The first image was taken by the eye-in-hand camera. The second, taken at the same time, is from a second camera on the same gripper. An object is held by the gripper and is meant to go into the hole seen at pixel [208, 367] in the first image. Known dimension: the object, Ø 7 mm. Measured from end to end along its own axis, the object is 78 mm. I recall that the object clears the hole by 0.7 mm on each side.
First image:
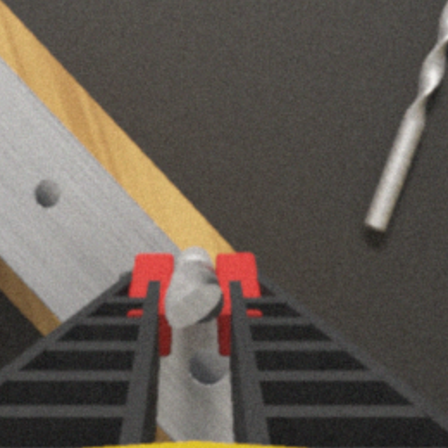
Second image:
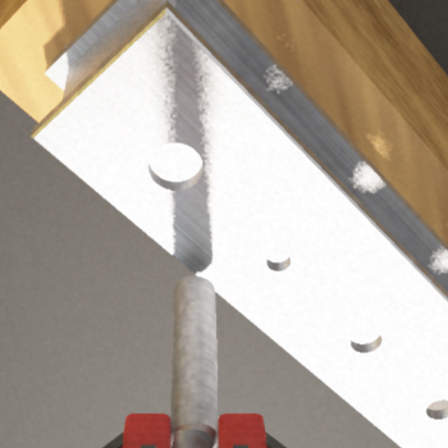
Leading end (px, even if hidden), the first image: (194, 263)
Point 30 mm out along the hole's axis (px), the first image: (212, 392)
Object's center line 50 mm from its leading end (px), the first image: (194, 284)
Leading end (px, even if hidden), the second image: (194, 289)
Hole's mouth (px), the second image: (175, 167)
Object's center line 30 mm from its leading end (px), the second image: (194, 417)
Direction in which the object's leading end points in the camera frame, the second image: [0.00, -0.71, 0.70]
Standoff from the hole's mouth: 2.8 mm
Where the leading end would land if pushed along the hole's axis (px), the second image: (194, 279)
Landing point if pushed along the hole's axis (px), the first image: (194, 263)
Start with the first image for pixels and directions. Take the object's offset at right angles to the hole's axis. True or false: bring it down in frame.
True
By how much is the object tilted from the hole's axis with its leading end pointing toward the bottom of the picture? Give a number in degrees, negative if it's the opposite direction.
-2.2
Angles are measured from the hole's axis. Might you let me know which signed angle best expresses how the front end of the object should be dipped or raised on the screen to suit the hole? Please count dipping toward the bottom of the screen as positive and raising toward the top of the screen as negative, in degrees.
+2.2°
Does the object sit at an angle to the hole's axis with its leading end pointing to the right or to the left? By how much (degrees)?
Right, 0.2 degrees
